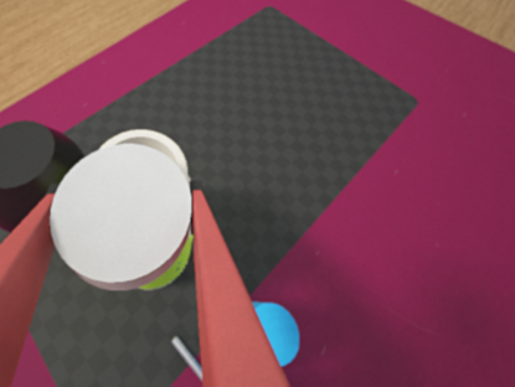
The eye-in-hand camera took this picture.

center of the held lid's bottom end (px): [126, 217]
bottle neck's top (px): [138, 171]
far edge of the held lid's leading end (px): [114, 162]
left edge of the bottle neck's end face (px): [90, 185]
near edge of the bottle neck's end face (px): [149, 218]
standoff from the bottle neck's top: 10.3 mm
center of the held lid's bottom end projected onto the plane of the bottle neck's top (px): [128, 225]
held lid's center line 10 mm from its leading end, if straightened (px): [123, 209]
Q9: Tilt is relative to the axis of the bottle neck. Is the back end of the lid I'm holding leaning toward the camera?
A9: No.
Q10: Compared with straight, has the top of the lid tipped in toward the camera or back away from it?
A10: It has tipped 3 degrees back away from the camera.
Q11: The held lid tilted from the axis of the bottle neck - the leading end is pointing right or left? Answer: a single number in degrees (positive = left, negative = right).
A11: 0
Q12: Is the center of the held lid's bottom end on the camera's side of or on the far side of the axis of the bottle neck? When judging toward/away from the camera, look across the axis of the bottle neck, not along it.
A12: camera's side
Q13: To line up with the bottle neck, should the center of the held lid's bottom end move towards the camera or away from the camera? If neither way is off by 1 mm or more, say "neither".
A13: away
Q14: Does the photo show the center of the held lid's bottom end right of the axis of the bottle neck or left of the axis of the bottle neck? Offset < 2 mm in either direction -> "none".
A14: left
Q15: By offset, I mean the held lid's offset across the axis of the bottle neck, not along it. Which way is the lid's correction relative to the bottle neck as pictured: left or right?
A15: Right
